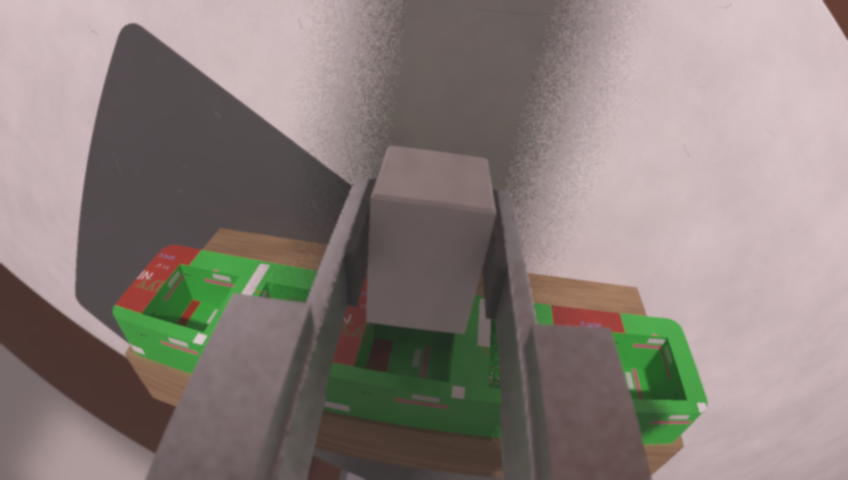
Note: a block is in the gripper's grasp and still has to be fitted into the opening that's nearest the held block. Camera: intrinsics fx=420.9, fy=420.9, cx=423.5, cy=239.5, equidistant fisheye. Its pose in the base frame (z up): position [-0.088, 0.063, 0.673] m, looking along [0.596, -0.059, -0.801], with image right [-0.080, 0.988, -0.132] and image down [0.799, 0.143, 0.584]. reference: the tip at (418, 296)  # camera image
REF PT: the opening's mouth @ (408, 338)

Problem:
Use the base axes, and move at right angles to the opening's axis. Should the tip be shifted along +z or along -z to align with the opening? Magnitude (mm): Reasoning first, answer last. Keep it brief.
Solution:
Move right ≈ -2.0 mm, along [0.00, 1.00, -0.08]
Move to the far side ≈ -4.8 mm, along [0.00, -0.08, -1.00]
z: -2.0 × -0.08 + -4.8 × -1.0 = 5.0 mm
Answer: +z, 5.0 mm
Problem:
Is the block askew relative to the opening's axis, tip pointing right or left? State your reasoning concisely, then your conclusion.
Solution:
Tip at (418, 296)
30 mm back along its center line: (429, 218)
If it were straight, that would be at (426, 218)
The difference has a component of 3.7 px right
At about 3.62 px/mm, that's 3.7 / 3.62 = 1.0 mm
Its rear end leans asin(1.0 / 30) = 2° that way, so its tip points left
Answer: left
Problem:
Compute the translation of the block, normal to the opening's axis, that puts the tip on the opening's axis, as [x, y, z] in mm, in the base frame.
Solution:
[0.0, -1.6, 4.9]
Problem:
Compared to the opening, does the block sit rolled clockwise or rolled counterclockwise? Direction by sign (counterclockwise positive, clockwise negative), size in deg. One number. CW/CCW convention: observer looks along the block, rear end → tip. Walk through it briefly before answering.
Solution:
Across its tip, its midline runs from (376, 290) to (460, 301)
Matched to the opening, that would run from (376, 288) to (460, 303)
So it's rolled about 4° counterclockwise
Answer: +4
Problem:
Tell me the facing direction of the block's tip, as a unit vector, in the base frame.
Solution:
[1.00, -0.03, 0.00]
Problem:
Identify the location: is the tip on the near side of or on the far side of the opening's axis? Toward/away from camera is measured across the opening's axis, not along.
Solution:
far side
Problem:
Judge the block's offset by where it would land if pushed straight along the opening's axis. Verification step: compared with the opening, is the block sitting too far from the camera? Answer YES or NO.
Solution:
YES
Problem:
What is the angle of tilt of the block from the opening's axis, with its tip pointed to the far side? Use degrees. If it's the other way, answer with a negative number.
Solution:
0
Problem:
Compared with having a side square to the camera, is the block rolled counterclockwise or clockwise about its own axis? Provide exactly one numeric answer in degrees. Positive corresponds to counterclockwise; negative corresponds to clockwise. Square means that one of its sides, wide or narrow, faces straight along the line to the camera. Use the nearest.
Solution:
+2
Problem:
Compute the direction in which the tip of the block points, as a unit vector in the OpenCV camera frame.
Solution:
[-0.11, 0.79, 0.60]
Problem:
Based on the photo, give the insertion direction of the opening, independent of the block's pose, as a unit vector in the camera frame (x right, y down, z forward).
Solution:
[-0.08, 0.80, 0.60]
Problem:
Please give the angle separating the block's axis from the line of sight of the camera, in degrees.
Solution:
46 deg
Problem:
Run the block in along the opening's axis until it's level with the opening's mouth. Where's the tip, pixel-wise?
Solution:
(415, 328)
